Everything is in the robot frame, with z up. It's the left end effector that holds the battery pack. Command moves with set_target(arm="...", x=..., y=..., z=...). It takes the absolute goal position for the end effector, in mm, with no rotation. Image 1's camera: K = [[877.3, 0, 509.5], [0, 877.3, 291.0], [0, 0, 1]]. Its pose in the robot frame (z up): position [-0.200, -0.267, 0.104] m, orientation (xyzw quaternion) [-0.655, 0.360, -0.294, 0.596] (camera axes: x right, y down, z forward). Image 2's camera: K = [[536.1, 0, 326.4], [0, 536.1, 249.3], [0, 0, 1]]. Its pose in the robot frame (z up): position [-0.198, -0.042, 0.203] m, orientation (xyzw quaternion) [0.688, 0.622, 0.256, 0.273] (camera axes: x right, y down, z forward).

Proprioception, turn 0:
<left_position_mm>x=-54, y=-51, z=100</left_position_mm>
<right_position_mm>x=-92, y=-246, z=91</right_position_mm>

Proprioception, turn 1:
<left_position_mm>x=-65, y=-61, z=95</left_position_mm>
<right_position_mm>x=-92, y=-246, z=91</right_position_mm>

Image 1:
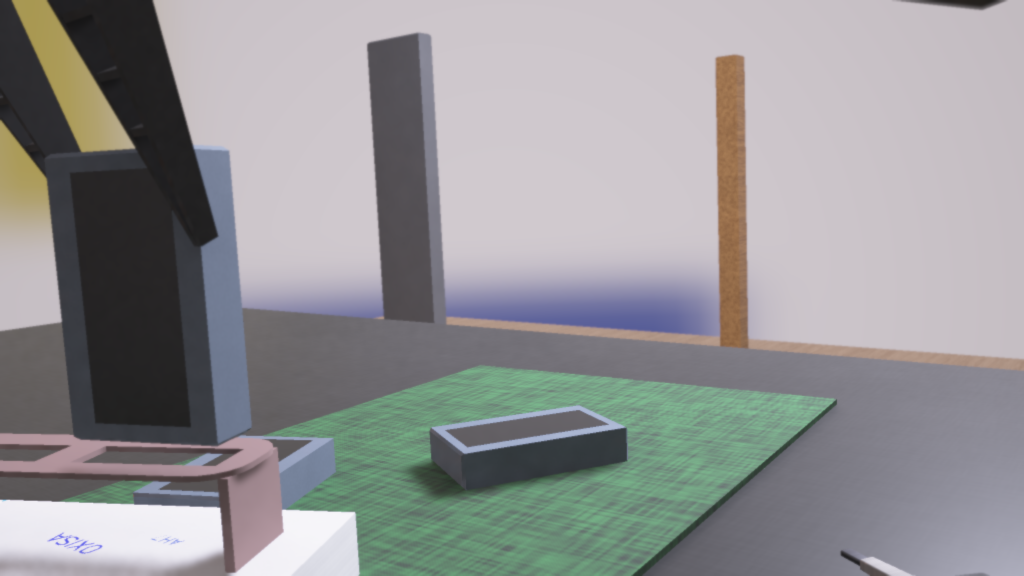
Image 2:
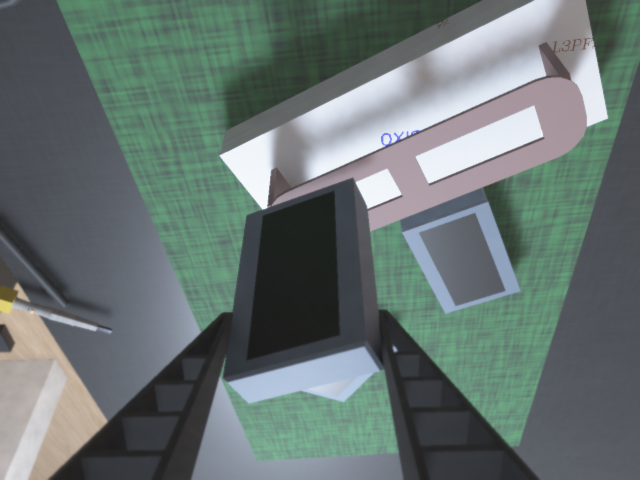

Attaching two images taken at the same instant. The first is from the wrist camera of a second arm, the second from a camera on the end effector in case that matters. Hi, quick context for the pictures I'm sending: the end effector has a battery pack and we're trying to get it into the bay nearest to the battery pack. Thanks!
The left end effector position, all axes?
x=-65, y=-61, z=95

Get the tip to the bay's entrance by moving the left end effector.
set_target(arm="left", x=-58, y=-47, z=86)
